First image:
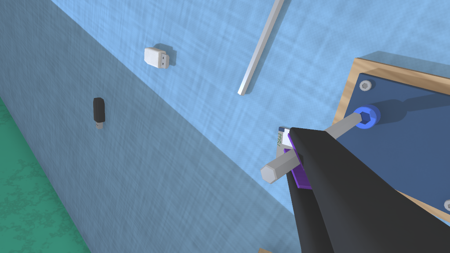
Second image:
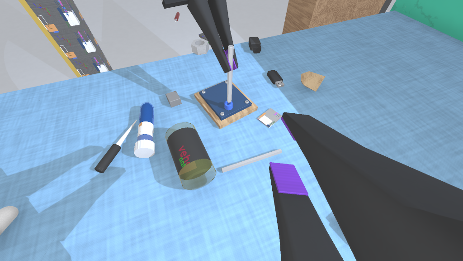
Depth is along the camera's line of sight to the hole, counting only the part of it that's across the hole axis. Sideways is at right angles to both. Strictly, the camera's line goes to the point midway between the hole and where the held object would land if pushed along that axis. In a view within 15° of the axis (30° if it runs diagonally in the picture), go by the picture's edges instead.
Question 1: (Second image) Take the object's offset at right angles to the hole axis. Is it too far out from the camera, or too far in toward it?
Too far in toward the camera, 2 mm.
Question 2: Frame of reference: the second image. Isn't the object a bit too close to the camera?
Yes
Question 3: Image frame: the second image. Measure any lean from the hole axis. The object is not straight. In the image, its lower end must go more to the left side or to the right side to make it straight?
right
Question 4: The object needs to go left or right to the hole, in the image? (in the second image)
Left
